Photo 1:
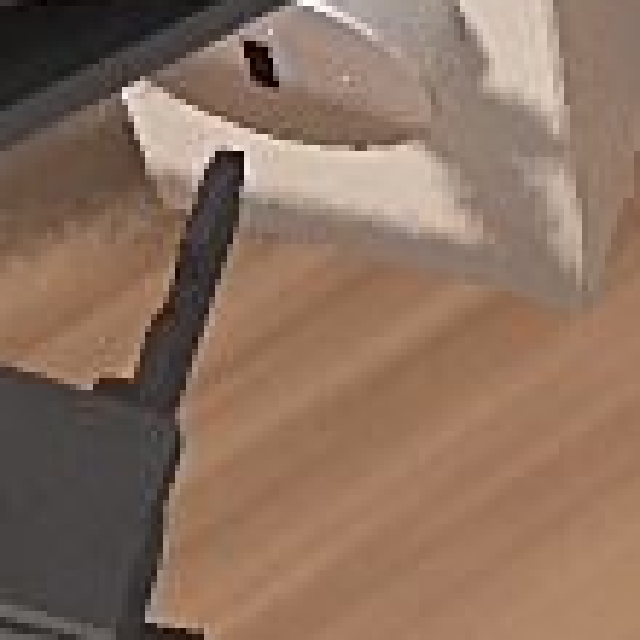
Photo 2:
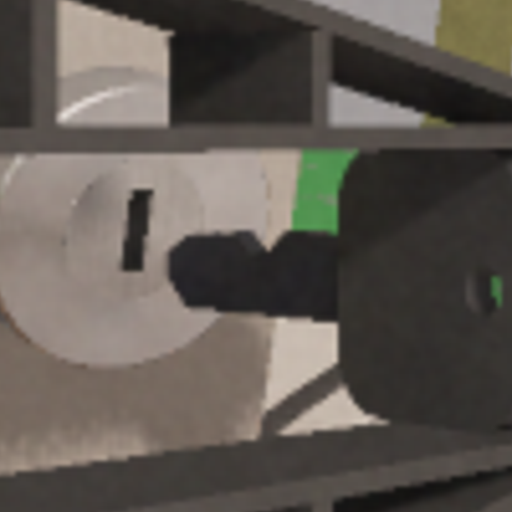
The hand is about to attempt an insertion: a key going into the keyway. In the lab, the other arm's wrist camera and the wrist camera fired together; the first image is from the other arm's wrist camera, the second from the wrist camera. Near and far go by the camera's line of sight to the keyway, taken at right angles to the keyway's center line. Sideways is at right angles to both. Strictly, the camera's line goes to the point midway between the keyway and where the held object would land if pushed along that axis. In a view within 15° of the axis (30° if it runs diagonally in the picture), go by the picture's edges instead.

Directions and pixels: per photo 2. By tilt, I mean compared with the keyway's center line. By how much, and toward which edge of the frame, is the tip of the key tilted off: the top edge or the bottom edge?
16° toward the bottom edge

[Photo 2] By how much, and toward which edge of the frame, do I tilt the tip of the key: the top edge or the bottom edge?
16° toward the top edge

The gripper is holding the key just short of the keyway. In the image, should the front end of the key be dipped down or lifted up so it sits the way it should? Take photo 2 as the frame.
up
